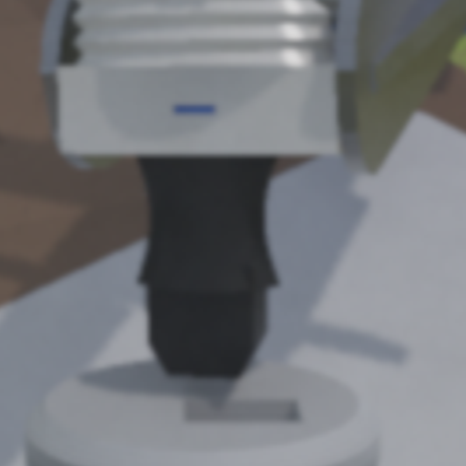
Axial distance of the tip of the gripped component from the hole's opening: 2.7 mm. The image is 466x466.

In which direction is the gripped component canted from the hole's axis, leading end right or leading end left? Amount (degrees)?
Right, 1°
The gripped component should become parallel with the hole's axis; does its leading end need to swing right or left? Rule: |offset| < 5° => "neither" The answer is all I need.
neither
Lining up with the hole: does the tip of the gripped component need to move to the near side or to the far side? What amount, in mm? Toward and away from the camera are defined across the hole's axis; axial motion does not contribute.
Near side, 6.2 mm
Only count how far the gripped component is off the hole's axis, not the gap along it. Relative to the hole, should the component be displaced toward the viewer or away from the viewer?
Toward the viewer
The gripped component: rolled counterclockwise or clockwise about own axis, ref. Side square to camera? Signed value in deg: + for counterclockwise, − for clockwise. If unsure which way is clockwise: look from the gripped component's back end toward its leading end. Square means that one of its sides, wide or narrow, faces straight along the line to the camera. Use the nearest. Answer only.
-13
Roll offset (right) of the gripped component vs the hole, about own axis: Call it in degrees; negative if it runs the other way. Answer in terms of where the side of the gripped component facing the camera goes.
-13
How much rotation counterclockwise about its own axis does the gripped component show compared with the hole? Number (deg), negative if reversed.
-13
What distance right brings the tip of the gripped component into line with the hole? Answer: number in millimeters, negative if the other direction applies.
3.9
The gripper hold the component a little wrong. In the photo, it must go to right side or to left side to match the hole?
Right side
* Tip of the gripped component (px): (208, 372)
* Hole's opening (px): (241, 409)
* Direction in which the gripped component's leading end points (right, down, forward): [0.01, 0.98, 0.17]
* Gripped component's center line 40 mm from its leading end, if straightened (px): (208, 30)
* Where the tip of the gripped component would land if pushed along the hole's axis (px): (208, 393)
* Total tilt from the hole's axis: 1°
